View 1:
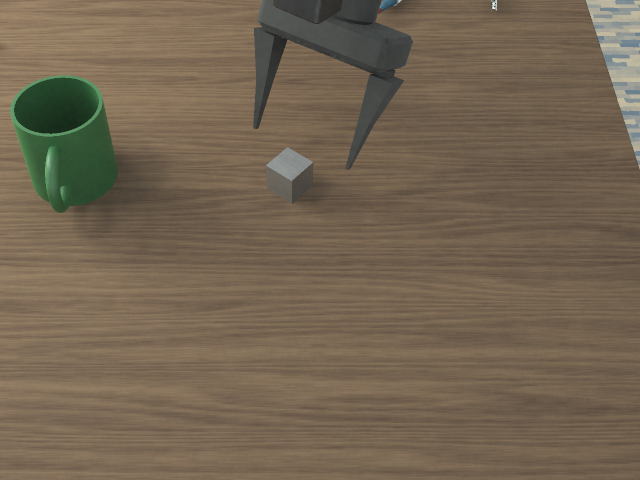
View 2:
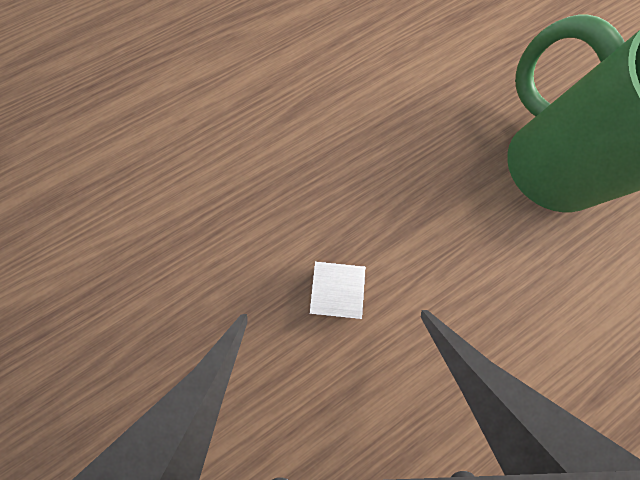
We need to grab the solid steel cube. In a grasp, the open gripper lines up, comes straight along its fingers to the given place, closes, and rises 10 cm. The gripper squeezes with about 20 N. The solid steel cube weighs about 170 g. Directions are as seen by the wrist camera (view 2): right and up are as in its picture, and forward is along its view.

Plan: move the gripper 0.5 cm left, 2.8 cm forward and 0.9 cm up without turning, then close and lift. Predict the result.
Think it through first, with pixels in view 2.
Open fingertips: (251, 289) and (397, 286)
Their height above the table: 1.1 cm
Way in: clear.
The fingers overlap it by 2.1 cm from their tips.
Width at the pads: 2.9 cm
Once gripped, the pads press on it head-on.
Weight: about 170 g
Center of mass: (336, 290)
The pads can hold that.
Answer: It's held firmly, and lifts cleanly.

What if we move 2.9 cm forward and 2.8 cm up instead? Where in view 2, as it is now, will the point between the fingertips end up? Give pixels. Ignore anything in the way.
(332, 256)

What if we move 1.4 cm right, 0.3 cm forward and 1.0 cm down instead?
(361, 332)

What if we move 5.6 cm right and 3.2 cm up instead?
(445, 253)
